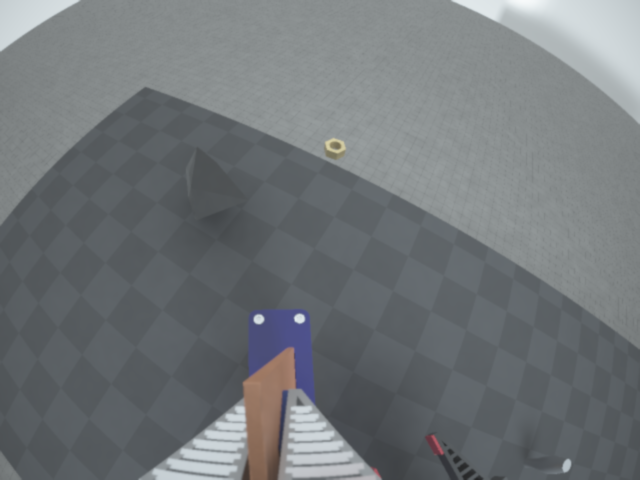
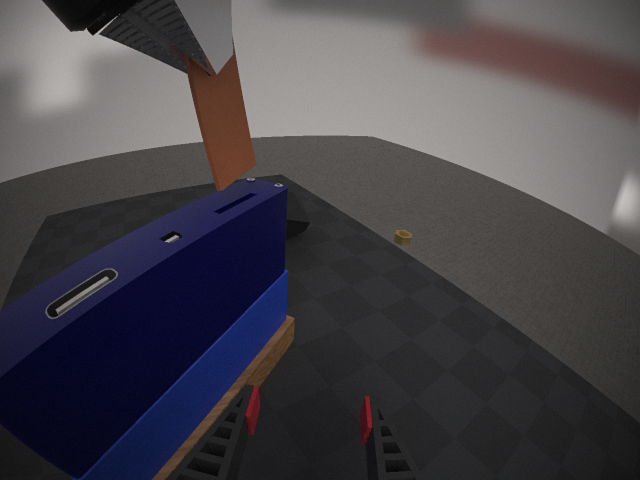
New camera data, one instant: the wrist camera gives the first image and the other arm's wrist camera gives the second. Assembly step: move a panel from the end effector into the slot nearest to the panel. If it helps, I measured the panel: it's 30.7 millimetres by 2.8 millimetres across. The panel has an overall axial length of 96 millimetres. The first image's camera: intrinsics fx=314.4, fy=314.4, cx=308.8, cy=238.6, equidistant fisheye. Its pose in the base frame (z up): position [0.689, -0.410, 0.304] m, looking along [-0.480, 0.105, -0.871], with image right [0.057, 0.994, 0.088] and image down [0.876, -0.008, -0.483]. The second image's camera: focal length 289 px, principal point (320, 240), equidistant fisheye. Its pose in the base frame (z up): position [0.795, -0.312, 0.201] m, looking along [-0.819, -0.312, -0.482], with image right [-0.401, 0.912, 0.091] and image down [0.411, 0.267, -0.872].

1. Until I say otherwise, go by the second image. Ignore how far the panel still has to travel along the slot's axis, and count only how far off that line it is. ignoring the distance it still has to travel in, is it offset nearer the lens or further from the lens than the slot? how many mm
further from the lens, 1.2 mm

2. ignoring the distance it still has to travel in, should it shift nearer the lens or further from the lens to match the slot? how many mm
nearer the lens, 1.2 mm

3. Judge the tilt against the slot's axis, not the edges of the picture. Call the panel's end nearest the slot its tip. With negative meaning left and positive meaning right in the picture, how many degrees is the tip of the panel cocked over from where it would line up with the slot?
12°

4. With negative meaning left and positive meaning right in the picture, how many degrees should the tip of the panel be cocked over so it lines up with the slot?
-12°

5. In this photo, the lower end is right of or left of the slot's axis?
right

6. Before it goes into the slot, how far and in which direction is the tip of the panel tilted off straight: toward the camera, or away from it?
6° away from the camera

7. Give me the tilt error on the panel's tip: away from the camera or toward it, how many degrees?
Away from the camera, 6°

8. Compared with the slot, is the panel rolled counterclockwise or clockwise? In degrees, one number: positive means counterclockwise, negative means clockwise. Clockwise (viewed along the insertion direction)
0

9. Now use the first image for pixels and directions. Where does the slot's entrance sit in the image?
(291, 384)

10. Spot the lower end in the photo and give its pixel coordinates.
(292, 380)

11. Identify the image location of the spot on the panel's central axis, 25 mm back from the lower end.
(288, 390)

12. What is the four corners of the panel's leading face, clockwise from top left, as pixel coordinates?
(287, 347), (293, 347), (297, 411), (290, 411)

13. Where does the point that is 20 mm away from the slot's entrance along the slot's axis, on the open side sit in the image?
(293, 382)

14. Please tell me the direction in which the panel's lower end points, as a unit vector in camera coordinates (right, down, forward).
[0.01, 0.28, 0.96]

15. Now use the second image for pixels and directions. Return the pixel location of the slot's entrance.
(236, 202)

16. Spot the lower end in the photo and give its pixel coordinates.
(237, 177)

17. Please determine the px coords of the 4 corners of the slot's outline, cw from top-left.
(212, 211), (250, 192), (257, 194), (219, 214)

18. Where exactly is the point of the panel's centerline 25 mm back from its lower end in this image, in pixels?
(227, 131)

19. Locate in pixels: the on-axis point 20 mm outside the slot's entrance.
(236, 166)

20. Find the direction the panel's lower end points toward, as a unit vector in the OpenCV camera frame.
[0.09, 0.79, 0.61]

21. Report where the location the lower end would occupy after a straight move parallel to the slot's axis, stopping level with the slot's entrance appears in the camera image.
(238, 201)

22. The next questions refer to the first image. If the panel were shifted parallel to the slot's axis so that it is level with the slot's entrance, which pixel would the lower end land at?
(291, 381)
